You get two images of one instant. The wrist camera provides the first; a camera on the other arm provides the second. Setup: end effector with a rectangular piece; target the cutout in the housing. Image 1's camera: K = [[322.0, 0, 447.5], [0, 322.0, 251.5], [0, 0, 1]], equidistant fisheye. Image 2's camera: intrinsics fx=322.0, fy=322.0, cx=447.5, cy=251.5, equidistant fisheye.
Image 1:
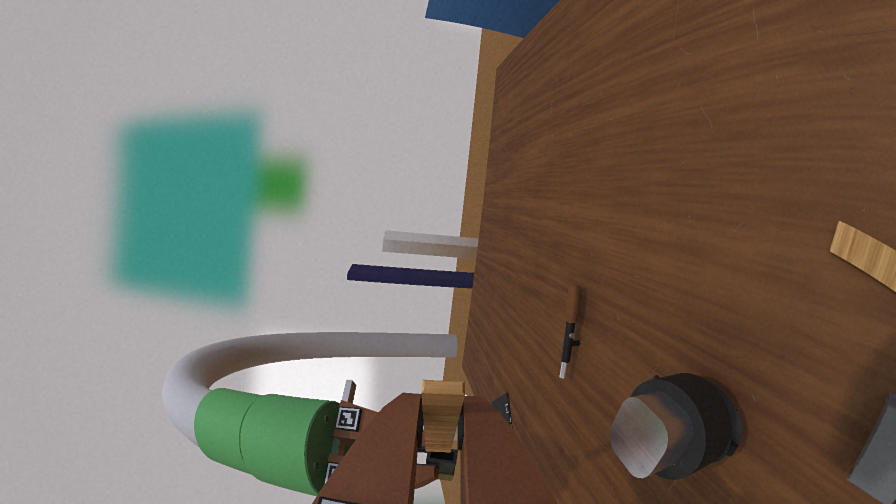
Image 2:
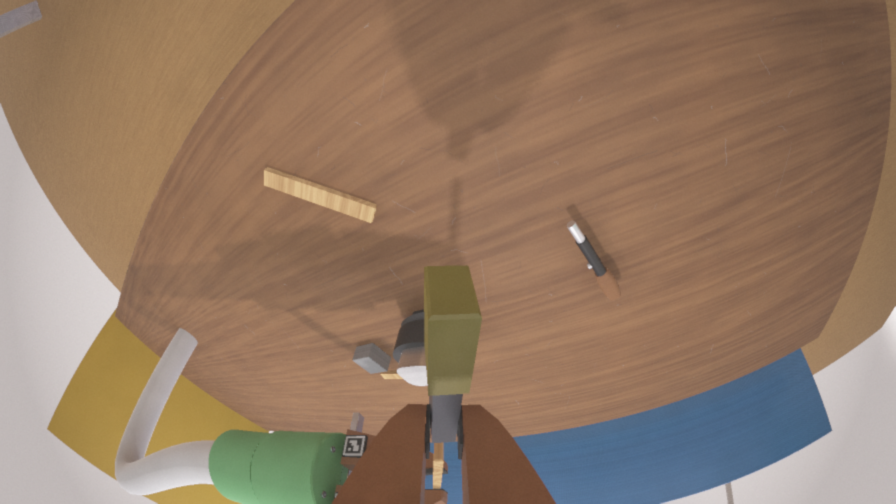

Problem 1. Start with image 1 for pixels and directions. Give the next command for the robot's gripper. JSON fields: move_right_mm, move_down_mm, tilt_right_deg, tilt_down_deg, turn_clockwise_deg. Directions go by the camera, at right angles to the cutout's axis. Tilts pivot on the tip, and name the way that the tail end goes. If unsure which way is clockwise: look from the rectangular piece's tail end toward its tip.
{"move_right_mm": 2.7, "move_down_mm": -0.6, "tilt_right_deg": 0, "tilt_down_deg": 0, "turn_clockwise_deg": 6}
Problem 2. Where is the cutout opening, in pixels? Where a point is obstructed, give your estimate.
(442, 455)
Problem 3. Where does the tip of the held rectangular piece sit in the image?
(438, 448)
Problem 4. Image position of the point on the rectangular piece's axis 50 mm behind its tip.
(440, 422)
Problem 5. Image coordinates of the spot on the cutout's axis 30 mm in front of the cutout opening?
(443, 444)
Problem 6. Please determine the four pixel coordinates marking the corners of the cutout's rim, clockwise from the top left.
(431, 449), (454, 452), (453, 460), (429, 457)
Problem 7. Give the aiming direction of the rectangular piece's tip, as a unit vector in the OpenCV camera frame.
[-0.04, 0.74, 0.67]
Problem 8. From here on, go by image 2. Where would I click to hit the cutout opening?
(441, 424)
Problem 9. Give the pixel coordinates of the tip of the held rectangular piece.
(438, 448)
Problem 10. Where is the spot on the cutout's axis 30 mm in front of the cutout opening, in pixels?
(439, 449)
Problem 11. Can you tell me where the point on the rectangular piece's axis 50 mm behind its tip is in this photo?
(437, 477)
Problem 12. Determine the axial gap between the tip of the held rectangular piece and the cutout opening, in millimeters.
22 mm
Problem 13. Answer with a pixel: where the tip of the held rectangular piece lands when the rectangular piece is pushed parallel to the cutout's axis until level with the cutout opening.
(439, 429)
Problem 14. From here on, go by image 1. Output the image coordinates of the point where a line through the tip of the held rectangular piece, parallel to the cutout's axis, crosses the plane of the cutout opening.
(437, 455)
